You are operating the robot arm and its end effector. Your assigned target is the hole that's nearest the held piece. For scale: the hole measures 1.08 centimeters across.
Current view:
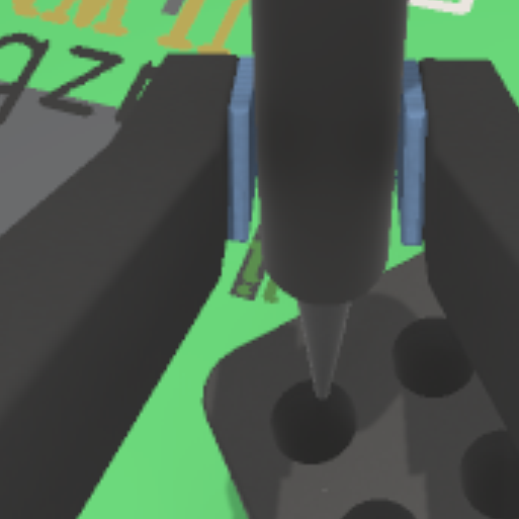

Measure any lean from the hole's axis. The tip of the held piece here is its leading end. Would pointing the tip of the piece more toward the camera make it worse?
No

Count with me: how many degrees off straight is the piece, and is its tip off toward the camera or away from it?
2 degrees, away from the camera.

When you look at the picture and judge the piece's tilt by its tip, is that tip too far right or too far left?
The tip is too far left.

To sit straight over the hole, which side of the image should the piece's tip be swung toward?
Right

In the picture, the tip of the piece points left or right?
left

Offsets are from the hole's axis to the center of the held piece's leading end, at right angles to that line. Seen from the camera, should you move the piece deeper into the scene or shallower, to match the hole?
Shallower

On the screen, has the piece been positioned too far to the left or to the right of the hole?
It has been positioned too far to the right.

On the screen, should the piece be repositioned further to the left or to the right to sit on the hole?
It should be repositioned further to the left.

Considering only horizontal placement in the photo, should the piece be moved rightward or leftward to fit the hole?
It should be moved leftward.
